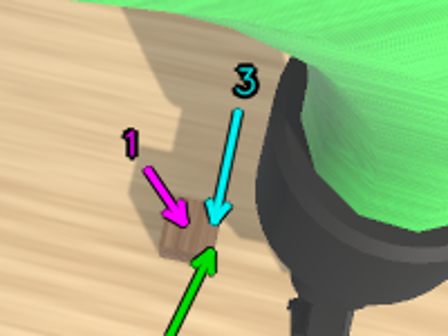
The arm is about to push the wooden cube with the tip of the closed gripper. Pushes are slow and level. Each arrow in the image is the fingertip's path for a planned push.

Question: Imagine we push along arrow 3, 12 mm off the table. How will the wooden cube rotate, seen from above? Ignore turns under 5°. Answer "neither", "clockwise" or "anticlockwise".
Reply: clockwise
